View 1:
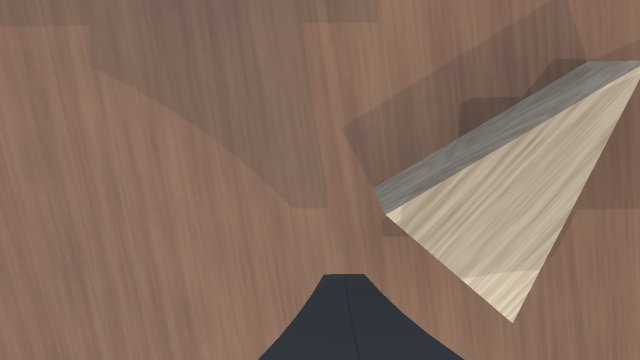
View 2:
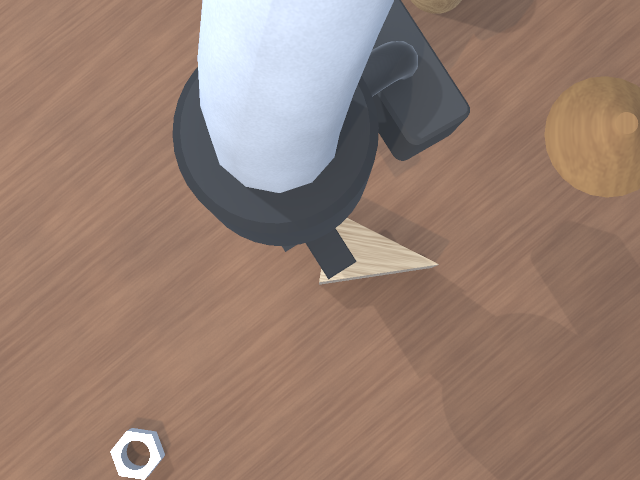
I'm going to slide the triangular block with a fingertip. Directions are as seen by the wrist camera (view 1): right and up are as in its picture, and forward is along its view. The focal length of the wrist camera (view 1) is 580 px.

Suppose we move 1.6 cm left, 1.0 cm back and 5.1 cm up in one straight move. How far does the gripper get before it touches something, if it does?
All the way

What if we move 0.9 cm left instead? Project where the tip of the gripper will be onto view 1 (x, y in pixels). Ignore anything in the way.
(309, 281)

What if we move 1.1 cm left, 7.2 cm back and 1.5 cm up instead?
(282, 259)
